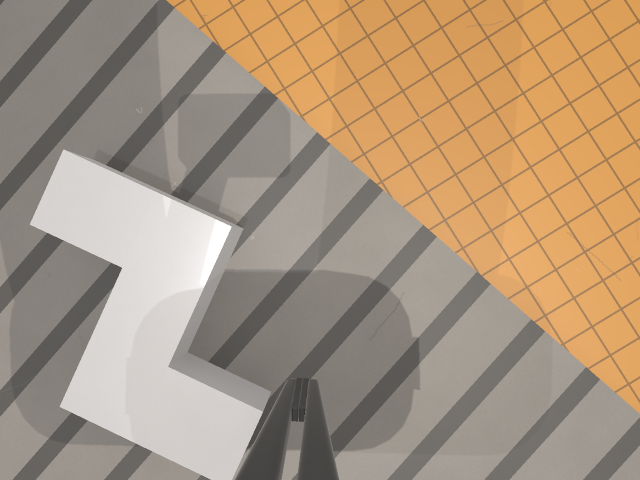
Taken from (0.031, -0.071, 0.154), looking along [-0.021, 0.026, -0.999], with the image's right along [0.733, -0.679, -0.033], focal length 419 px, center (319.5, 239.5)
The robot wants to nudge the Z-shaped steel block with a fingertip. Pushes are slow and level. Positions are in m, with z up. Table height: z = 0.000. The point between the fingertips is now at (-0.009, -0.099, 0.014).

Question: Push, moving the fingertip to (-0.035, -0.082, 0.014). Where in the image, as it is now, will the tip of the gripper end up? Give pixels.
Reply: (212, 397)

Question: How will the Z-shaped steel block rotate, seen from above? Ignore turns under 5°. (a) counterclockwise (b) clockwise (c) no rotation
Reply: b
